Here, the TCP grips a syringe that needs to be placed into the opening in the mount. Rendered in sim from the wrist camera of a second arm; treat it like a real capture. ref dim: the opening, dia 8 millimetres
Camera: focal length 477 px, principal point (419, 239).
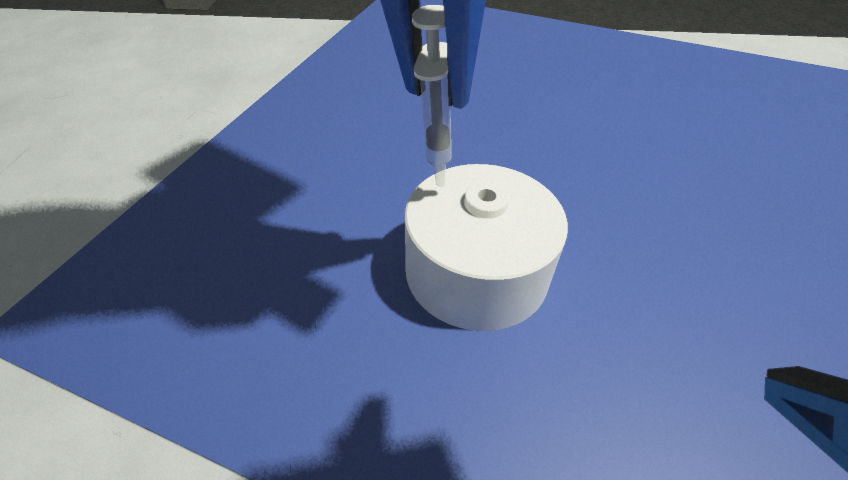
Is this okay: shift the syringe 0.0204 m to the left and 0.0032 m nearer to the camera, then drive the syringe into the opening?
No. That move goes the wrong way. Swing the syringe's rear end 4 degrees to the right and 6 degrees further from the camera, pivoting on its tip. Move the syringe 0.0204 m to the right and 0.0032 m nearer to the camera. Then slide it straight in.
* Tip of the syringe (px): (440, 183)
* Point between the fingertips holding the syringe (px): (436, 98)
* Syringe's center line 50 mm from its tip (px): (435, 84)
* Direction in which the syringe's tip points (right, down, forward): [0.07, 0.60, 0.80]
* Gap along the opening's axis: 0.0012 m
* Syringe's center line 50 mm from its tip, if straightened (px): (446, 76)
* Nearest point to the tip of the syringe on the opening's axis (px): (487, 193)
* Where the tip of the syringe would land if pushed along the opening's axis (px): (440, 185)
